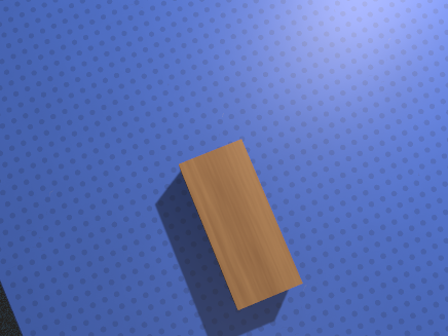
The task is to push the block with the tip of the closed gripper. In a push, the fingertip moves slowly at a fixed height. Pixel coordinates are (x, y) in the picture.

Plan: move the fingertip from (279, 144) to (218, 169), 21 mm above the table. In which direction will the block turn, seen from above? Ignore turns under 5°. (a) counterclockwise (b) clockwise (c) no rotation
a
